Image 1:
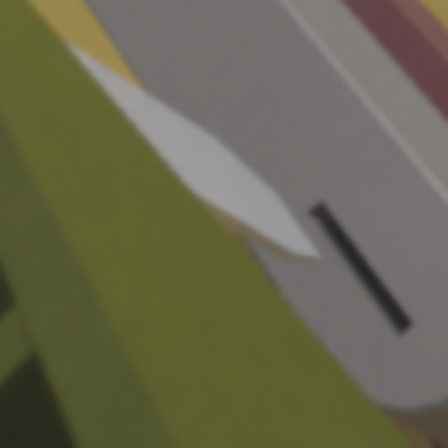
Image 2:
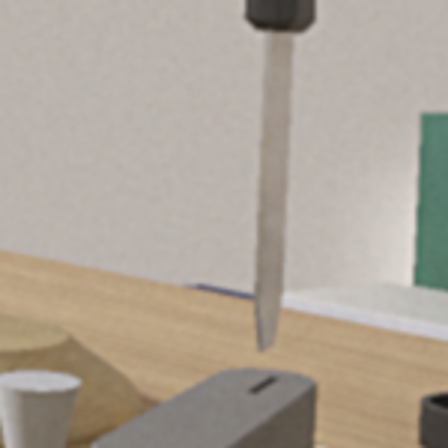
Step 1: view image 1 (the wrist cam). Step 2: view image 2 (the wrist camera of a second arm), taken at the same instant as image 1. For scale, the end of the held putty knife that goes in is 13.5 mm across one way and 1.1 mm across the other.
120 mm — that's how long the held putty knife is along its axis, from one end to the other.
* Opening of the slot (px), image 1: (358, 266)
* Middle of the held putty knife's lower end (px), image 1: (295, 226)
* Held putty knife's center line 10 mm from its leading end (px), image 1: (234, 188)
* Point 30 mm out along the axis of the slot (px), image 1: (170, 149)
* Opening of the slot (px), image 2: (263, 384)
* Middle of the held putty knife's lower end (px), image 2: (266, 349)
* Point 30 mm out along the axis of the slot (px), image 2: (271, 206)
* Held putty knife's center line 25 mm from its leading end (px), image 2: (273, 198)
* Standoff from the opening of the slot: 6.6 mm
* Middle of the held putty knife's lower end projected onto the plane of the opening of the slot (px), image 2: (264, 388)
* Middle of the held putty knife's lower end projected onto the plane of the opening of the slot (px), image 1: (333, 250)
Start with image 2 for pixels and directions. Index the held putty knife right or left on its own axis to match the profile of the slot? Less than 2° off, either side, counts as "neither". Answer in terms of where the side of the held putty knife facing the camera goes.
neither
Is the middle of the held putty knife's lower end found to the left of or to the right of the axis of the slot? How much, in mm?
Right, 0.2 mm
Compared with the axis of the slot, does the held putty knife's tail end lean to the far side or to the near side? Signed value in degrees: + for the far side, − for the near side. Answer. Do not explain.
0
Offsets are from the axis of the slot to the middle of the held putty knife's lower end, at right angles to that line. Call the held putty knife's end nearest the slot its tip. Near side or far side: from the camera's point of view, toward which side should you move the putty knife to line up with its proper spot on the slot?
Far side
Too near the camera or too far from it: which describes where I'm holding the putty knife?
Too near the camera.
